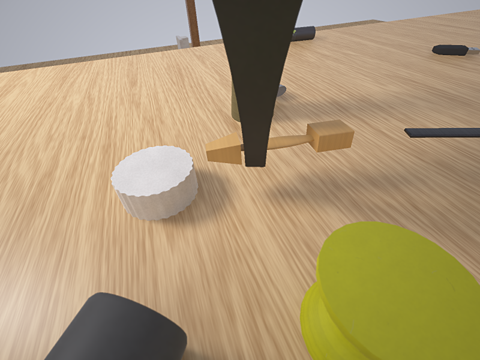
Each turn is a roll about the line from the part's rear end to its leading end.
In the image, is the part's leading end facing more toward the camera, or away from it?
away
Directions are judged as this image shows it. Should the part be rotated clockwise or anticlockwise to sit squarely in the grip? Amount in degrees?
5 degrees clockwise
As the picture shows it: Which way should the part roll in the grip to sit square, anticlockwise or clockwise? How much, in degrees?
5 degrees clockwise
